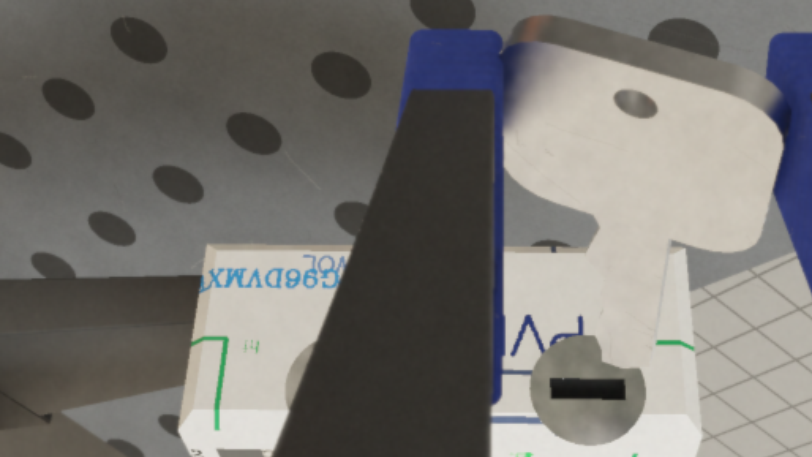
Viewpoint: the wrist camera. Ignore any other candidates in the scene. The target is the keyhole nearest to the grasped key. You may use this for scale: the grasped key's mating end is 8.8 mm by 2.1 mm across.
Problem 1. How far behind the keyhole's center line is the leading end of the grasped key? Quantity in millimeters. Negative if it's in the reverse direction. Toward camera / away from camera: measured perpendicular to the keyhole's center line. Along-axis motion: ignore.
-0.4

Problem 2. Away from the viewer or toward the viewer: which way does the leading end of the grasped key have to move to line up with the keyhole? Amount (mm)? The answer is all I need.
0.4 mm away

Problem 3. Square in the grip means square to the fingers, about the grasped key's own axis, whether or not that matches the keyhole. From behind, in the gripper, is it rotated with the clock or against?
with

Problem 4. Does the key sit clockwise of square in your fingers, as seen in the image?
Yes

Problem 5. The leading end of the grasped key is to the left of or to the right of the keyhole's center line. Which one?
right

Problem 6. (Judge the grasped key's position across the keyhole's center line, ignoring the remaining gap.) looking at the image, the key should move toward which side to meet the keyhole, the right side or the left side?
the left side

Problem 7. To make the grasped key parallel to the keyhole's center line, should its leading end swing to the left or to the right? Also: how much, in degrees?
1.7 degrees left

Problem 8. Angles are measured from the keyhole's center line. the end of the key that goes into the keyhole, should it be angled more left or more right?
left

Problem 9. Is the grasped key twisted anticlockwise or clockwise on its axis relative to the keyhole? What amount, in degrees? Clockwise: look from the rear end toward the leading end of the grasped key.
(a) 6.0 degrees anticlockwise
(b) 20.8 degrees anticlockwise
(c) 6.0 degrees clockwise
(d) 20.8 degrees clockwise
d

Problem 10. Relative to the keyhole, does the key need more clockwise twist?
No.
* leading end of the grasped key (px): (615, 357)
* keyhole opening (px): (587, 389)
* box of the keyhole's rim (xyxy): [549, 378, 625, 400]
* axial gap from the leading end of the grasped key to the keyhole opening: 11.9 mm
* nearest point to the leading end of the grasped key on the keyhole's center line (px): (593, 349)
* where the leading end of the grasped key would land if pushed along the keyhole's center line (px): (608, 396)
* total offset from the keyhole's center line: 2.8 mm
